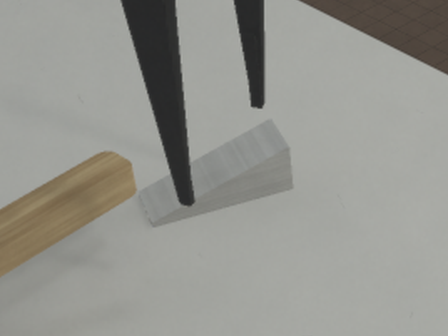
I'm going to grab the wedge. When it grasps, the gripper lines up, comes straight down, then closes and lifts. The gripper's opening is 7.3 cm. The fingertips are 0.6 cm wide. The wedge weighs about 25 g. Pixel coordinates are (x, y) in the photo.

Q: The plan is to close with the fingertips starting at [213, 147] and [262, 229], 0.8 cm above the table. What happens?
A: It's held firmly, and lifts cleanly.
